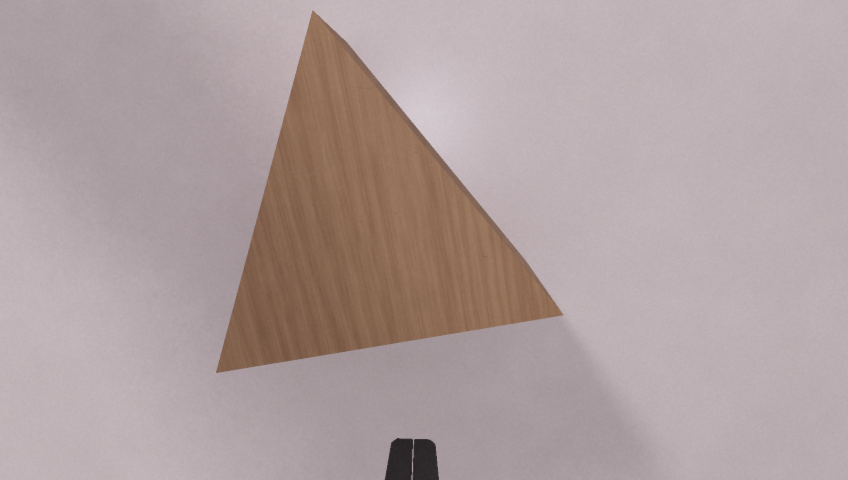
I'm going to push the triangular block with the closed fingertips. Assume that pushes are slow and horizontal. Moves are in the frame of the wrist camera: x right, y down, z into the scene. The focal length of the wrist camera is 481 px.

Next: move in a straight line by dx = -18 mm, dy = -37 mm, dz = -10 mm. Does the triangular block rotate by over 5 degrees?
Yes.

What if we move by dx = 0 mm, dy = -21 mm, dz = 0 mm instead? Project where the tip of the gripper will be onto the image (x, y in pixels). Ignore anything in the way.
(413, 355)

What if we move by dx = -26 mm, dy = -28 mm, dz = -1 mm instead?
(304, 327)

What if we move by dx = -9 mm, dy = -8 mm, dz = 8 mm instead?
(376, 400)
